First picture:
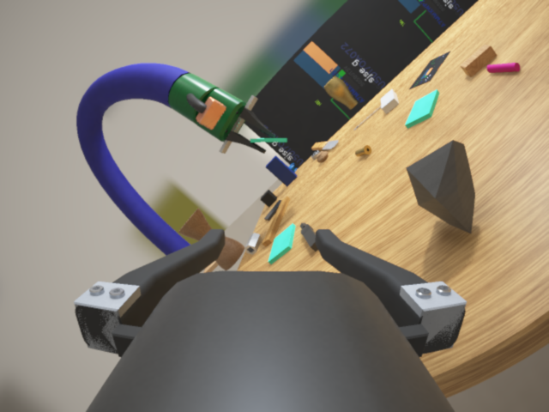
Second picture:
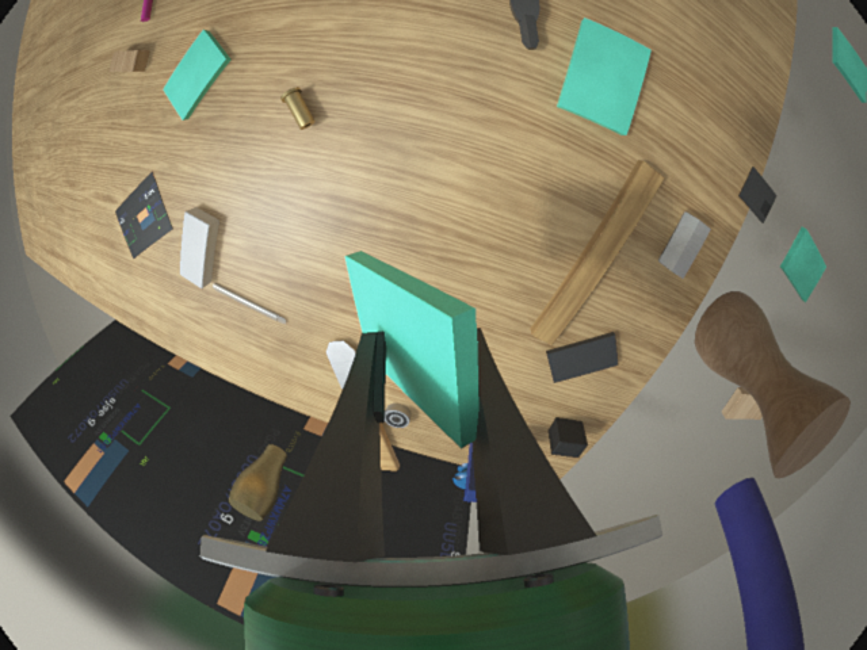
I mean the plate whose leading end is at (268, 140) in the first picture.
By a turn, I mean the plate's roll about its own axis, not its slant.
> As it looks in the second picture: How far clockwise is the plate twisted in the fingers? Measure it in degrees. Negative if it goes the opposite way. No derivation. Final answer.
-32
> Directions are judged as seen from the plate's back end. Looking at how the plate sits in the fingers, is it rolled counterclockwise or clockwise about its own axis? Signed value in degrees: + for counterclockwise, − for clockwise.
-32
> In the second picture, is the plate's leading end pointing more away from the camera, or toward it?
toward
